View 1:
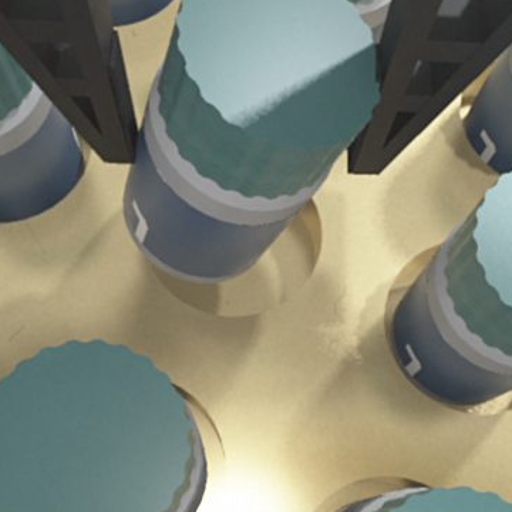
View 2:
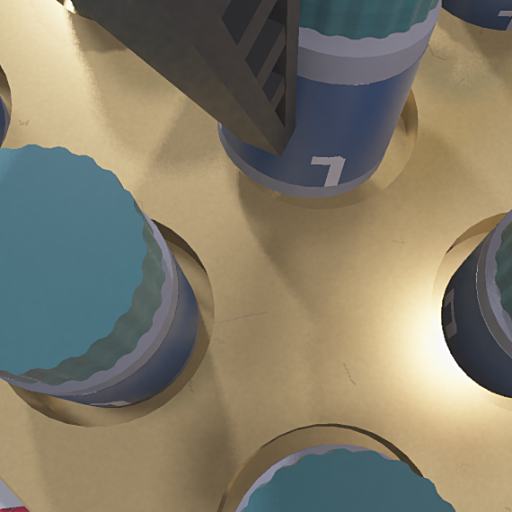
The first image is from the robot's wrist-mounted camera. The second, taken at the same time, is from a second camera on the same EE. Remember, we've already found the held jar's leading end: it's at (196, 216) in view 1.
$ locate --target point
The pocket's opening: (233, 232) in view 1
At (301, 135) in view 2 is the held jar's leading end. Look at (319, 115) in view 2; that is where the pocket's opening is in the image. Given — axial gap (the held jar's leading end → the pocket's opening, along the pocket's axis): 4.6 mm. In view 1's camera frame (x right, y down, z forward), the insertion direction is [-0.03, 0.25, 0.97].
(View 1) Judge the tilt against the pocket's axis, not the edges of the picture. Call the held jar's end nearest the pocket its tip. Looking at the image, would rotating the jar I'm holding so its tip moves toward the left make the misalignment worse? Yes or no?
Yes
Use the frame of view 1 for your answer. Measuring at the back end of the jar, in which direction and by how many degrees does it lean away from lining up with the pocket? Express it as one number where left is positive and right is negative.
-16°
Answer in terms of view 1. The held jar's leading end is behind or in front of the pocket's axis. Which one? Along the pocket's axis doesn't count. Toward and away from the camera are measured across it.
Behind
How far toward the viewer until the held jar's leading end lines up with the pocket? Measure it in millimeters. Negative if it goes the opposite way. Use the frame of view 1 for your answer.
1.0
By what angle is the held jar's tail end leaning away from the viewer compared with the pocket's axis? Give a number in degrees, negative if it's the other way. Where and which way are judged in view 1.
-2
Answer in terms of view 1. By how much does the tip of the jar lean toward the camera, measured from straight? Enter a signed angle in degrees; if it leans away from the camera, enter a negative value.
-2°
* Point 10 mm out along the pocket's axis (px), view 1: (233, 205)
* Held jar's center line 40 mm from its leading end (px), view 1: (272, 72)
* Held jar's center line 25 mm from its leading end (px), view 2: (329, 10)
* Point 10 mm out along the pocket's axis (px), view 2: (322, 85)
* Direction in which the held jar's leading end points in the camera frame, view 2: [-0.18, 0.50, 0.85]
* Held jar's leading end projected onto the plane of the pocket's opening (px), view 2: (301, 147)
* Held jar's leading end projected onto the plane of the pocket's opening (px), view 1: (197, 228)
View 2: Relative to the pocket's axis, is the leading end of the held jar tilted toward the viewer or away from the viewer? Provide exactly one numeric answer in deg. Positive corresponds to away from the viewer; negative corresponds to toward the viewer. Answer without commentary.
-15
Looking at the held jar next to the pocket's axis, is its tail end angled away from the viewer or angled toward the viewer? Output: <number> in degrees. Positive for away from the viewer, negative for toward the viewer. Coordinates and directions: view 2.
15
